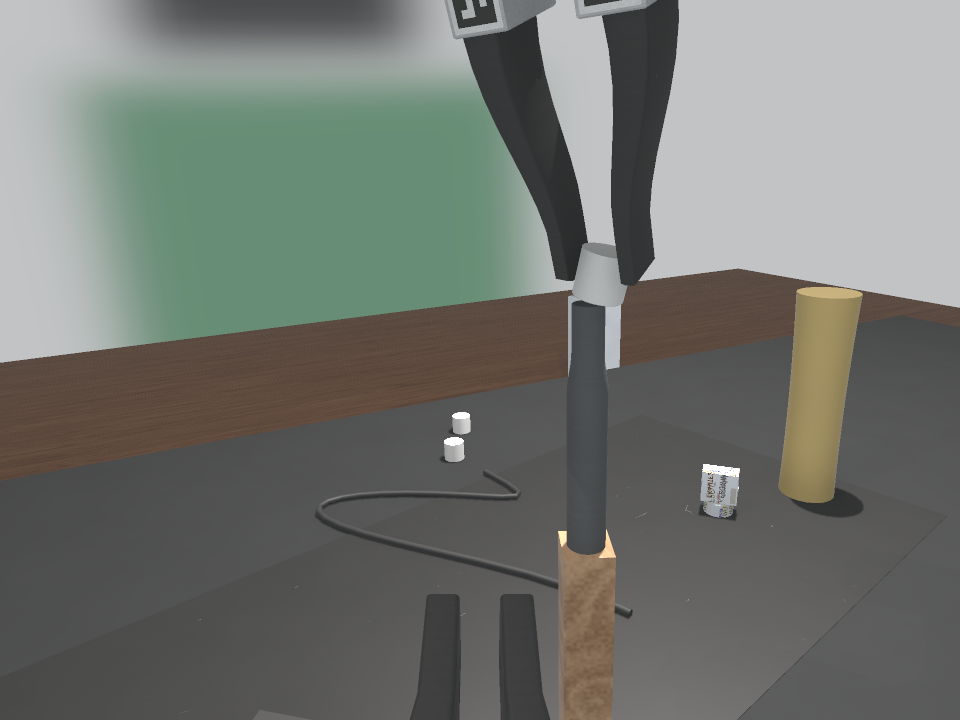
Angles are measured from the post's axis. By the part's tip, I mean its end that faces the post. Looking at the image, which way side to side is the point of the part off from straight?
Left
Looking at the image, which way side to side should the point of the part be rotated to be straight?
Right
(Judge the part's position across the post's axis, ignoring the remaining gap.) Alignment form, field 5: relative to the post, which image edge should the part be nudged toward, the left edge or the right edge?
Left edge
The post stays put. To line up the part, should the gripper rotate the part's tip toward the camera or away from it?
Rotate the tip 6° toward the camera.
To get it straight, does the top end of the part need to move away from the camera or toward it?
Away
